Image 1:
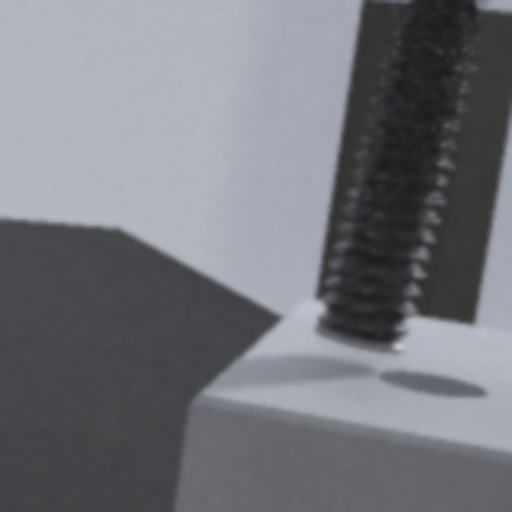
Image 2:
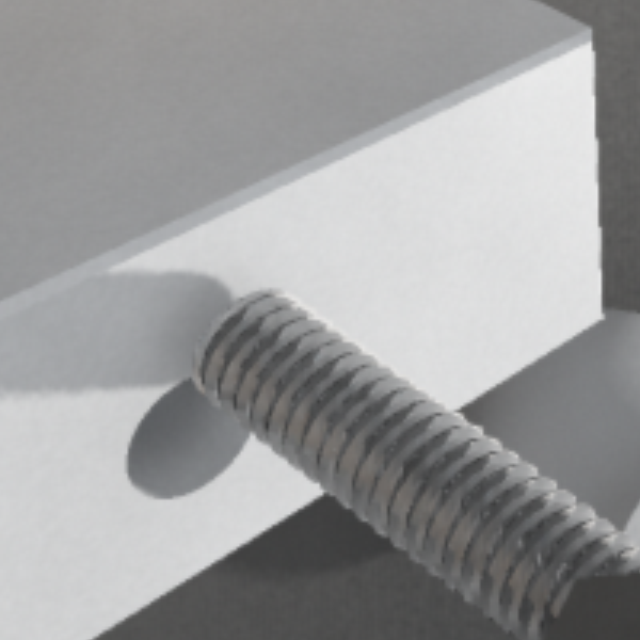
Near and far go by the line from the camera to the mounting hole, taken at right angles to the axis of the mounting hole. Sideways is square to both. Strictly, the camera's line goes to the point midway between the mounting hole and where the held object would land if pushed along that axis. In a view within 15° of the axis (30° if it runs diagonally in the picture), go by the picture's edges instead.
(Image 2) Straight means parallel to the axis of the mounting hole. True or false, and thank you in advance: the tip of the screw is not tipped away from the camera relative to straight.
True
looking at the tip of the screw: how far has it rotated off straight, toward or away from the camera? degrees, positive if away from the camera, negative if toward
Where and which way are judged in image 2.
-4.9°
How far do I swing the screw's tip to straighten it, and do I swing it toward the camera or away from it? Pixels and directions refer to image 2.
4.9°, away from the camera
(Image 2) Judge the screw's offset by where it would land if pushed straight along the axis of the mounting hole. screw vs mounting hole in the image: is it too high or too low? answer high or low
high
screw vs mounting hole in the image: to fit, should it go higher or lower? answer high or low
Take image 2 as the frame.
low
